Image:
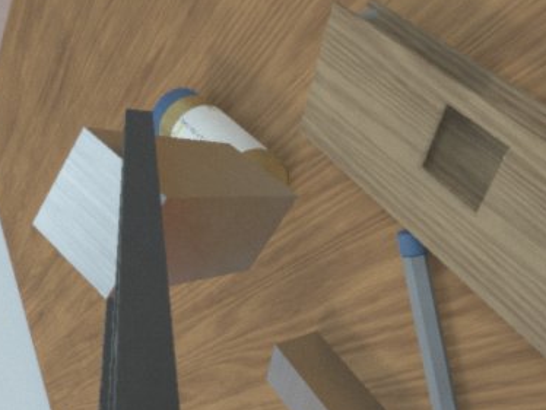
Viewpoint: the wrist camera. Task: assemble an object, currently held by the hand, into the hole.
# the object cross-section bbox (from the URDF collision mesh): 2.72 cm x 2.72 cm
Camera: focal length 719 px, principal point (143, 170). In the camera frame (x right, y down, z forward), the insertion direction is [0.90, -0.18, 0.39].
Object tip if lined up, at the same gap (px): (235, 211)

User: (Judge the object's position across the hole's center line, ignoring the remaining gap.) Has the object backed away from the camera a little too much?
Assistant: No

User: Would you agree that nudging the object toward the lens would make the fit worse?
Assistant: Yes

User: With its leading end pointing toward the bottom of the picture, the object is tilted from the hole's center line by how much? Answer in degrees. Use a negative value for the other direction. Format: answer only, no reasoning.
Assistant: +5.0
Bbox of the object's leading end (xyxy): [185, 143, 298, 270]

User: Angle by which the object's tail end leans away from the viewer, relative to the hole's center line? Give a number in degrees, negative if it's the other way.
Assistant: -32.9

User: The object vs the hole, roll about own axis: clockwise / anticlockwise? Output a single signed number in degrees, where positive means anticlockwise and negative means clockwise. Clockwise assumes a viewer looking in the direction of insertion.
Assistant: -1.7
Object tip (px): (239, 206)
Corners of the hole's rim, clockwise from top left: (444, 103), (506, 147), (474, 213), (418, 168)
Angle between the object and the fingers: 50.8°
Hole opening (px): (459, 158)
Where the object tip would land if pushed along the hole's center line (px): (465, 153)
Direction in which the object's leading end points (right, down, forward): [0.58, 0.02, 0.82]
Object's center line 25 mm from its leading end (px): (195, 207)
